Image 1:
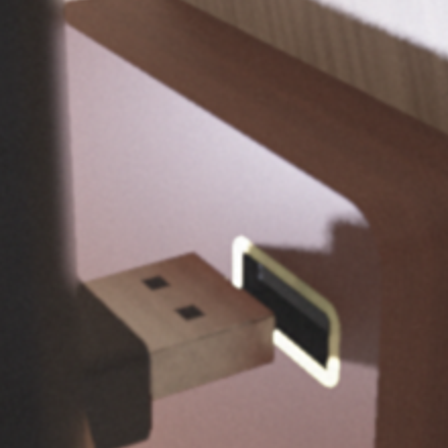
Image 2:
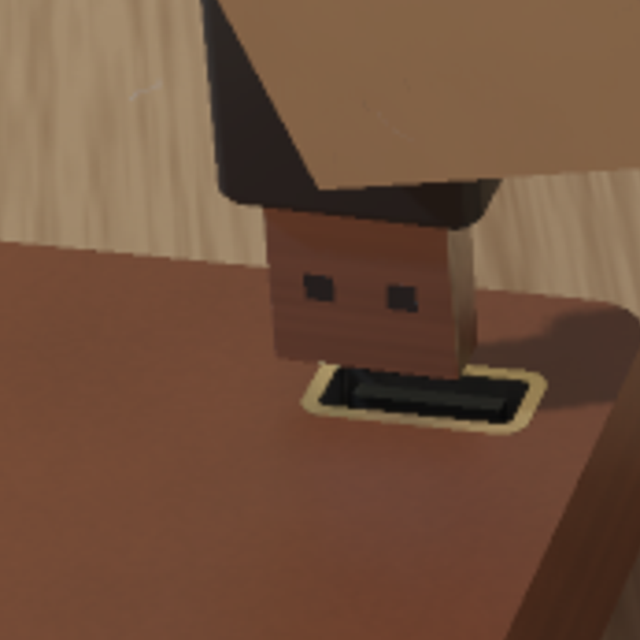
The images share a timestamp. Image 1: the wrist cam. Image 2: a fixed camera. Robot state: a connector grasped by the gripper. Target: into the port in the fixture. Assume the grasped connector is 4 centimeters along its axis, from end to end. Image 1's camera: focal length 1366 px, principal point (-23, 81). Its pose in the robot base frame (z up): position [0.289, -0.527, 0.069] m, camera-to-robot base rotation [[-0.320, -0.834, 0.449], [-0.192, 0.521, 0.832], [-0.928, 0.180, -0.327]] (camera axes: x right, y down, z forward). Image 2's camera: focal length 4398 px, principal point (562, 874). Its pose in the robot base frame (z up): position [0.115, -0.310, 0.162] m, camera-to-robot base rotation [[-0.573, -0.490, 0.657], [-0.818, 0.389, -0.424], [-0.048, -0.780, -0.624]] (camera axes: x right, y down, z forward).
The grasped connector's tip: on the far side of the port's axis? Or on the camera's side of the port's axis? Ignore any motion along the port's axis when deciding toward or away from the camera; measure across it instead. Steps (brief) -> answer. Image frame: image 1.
Image 1: tip at (234, 304), port at (283, 308)
Image 2: tip at (376, 352), port at (424, 393)
Let g be the gap along the axis, d the offset away from image 1's camera, and s the offset downward in image 1
s ≈ -1.3 mm
In image 1 it looks 3.7 mm out along the axis: 0.87 g + 0.49 d = 3.7
In image 2 it looks -2.7 mm across the axis (right is positive): -0.96 d + 0.27 s = -2.7
Solving: g = 2.9 mm, d = 2.4 mm
Answer: Far side
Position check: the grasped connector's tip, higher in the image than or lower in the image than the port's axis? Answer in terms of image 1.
Higher
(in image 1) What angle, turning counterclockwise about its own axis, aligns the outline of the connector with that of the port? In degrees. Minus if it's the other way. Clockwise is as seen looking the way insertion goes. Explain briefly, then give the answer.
Across its tip, its midline runs from (233, 279) to (234, 328)
Matched to the port, that would run from (233, 279) to (234, 328)
So it's rolled about 0°
Answer: 0
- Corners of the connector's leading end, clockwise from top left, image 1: (194, 249), (277, 313), (276, 363), (195, 295)
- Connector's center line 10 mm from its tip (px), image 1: (125, 336)
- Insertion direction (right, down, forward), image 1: [0.93, -0.18, 0.33]
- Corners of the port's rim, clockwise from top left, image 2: (340, 361), (532, 381), (510, 426), (315, 405)
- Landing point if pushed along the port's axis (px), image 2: (380, 391)
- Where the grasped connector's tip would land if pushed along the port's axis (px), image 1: (264, 296)
